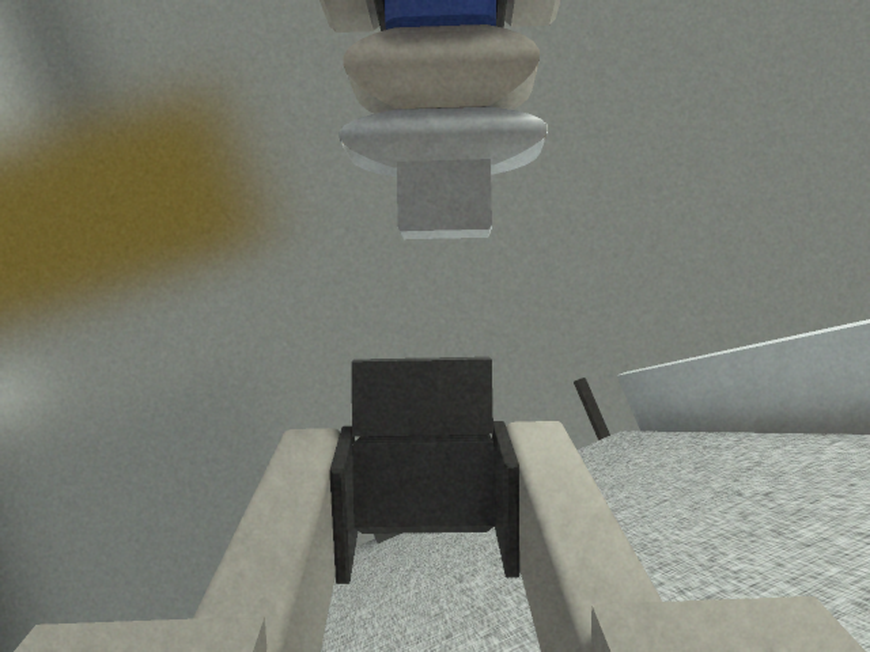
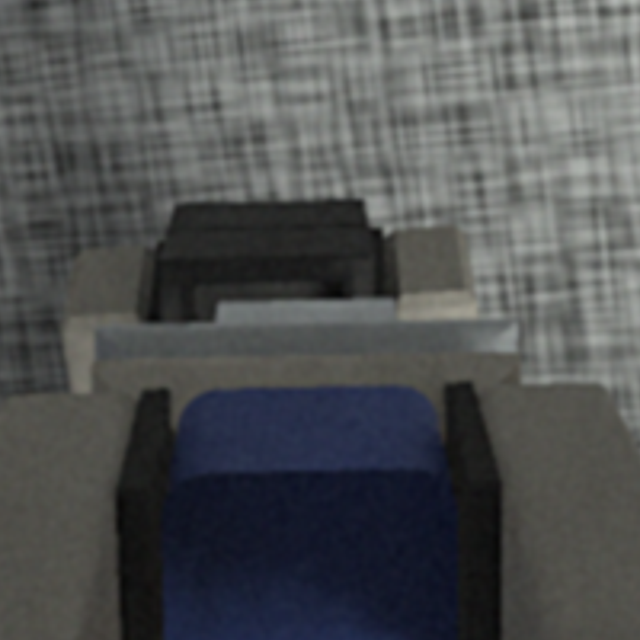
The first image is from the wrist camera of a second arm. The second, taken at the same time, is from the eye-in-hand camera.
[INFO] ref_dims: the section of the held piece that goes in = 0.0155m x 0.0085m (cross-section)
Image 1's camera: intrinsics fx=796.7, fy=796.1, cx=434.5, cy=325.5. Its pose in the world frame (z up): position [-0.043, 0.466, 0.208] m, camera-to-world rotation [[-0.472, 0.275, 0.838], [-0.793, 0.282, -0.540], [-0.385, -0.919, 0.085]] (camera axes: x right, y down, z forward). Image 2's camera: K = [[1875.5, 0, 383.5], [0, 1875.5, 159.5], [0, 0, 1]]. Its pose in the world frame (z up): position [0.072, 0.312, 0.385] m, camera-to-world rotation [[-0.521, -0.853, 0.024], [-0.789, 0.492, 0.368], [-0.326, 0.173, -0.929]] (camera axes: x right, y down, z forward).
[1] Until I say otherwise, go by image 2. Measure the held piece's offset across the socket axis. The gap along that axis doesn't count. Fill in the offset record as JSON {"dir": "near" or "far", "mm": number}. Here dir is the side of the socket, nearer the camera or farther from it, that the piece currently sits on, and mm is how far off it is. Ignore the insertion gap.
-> {"dir": "near", "mm": 5}
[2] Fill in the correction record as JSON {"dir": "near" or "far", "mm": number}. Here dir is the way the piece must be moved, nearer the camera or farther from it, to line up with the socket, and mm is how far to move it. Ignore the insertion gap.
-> {"dir": "far", "mm": 5}
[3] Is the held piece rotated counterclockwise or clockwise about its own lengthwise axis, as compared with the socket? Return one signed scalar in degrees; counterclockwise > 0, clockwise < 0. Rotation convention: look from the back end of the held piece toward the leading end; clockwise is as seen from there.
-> 0
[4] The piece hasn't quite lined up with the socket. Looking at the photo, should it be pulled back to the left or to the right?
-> It should be pulled back to the left.
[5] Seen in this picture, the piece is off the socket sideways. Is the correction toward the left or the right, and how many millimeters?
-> Toward the left, 4 mm
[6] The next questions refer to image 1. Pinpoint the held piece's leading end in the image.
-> [445, 234]
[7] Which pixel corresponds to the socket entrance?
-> [423, 358]
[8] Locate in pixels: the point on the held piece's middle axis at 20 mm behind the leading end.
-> [443, 118]
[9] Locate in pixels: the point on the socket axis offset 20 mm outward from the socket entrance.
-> [421, 236]
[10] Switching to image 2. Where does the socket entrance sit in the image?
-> [268, 326]
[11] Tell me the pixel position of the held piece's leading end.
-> [307, 344]
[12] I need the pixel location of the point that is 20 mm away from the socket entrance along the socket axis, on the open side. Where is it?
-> [264, 390]
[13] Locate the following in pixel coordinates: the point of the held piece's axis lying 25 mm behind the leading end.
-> [308, 440]
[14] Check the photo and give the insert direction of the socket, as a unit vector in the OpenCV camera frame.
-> [-0.04, -0.20, 0.98]
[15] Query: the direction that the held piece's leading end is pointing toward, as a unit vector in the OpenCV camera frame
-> [-0.04, -0.20, 0.98]
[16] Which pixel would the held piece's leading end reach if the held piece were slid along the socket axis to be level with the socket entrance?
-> [306, 282]
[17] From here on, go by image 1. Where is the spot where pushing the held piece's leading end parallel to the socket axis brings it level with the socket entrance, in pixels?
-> [447, 358]
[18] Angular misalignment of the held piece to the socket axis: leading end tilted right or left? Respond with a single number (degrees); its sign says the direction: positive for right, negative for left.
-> 0
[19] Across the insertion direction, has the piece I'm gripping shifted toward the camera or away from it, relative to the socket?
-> It has shifted away from the camera.
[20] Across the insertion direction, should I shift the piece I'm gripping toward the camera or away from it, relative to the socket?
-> I should shift it toward the camera.
